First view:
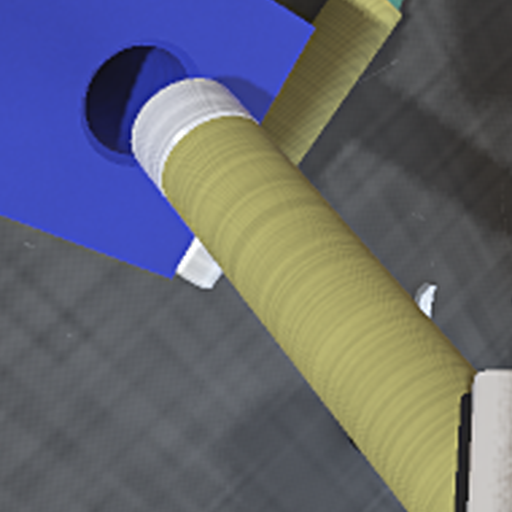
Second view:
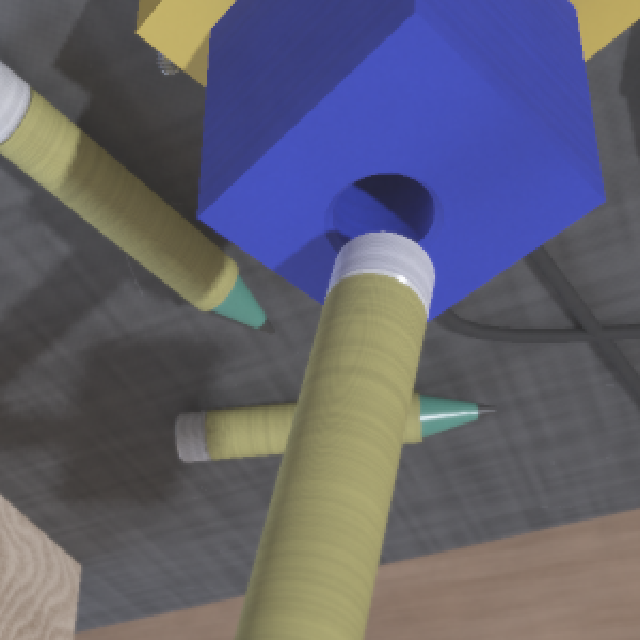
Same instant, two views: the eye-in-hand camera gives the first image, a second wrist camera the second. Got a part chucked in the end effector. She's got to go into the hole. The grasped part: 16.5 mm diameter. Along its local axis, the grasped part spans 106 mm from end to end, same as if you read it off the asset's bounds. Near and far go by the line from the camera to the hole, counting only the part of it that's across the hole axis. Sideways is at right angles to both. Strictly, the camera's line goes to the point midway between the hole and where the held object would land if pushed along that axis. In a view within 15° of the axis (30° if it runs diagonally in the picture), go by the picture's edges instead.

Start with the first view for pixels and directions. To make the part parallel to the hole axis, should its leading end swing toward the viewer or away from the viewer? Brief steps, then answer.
Leading end at (183, 124)
50 mm back along its center line: (364, 344)
If it were straight, that would be at (391, 272)
The difference has a component of 25.6 px away from the viewer
At about 5.63 px/mm, that's 25.6 / 5.63 = 4.5 mm
Its back end leans asin(4.5 / 50) = 5° that way, so its leading end points toward the viewer
Final answer: away

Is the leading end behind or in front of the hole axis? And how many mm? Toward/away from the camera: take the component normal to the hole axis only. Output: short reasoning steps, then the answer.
The first view: leading end at (183, 124), hole at (143, 103)
The second view: leading end at (384, 271), hole at (383, 222)
Let g be the gap along the axis, d the offset away from the first view's camera, and s the offset downward in the first view
s ≈ -0.8 mm
In the first view it looks 6.0 mm out along the axis: 0.56 g + 0.83 d = 6.0
In the second view it looks 0.0 mm across the axis (right is positive): -0.83 d - 0.55 s = 0.0
Solving: g = 9.9 mm, d = 0.5 mm
Final answer: behind, 0.5 mm

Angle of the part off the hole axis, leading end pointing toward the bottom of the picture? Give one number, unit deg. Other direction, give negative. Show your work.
Leading end at (183, 124)
50 mm back along its center line: (364, 344)
If it were straight, that would be at (391, 272)
The difference has a component of 75.0 px toward the bottom of the picture
At about 8.24 px/mm, that's 75.0 / 8.24 = 9.1 mm
Its back end leans asin(9.1 / 50) = 10° that way, so its leading end points toward the top of the picture
Final answer: -10
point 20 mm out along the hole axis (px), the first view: (213, 153)
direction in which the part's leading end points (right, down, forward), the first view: [-0.58, -0.62, 0.53]
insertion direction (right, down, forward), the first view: [-0.66, -0.45, 0.61]
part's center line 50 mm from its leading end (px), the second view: (329, 510)
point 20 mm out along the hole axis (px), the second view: (386, 314)
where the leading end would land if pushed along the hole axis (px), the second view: (383, 227)
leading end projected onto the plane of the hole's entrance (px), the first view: (149, 101)
